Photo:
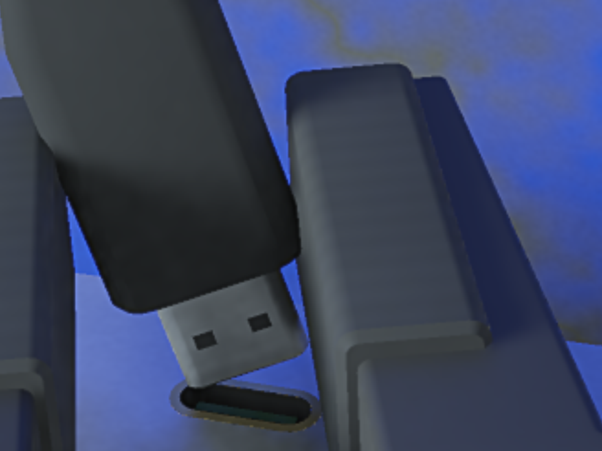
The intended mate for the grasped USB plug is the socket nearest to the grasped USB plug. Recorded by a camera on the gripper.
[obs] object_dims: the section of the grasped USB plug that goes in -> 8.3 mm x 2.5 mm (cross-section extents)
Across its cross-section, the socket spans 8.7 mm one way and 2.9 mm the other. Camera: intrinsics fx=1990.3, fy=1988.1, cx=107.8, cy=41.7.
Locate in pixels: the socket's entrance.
(245, 403)
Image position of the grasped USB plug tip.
(248, 364)
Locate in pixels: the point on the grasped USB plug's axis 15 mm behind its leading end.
(167, 164)
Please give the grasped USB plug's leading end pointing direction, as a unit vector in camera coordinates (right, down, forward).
[0.36, 0.88, 0.32]
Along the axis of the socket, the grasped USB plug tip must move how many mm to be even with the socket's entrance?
2.1 mm
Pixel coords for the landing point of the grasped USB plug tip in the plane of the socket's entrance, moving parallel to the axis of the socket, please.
(250, 390)
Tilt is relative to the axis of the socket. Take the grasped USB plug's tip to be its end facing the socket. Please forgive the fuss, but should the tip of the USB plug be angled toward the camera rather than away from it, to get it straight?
No
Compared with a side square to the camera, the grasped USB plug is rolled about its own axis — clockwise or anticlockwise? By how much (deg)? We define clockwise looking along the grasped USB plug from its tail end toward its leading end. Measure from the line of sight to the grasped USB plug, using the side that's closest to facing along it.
8° clockwise
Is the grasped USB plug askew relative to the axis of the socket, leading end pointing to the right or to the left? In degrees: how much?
16° right
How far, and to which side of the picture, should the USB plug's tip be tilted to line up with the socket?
16° to the left
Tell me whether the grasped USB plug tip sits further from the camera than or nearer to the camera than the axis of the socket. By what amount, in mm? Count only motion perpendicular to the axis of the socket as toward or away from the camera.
1.3 mm further
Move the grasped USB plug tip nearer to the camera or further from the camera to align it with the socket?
nearer
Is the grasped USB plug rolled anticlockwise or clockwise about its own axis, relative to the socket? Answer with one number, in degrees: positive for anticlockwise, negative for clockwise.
21
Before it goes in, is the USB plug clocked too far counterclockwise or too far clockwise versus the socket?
counterclockwise
